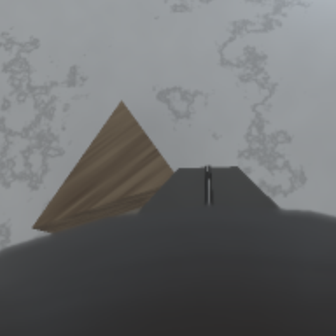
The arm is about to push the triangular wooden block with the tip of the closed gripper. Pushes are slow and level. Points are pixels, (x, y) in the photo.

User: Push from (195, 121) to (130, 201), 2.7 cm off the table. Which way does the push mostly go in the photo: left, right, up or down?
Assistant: down

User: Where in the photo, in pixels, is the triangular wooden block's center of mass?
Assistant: (119, 175)

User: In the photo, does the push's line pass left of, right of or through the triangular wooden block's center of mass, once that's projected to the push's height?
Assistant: Right of it

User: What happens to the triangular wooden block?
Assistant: It slides, and turns clockwise by about 50° (seen from above).
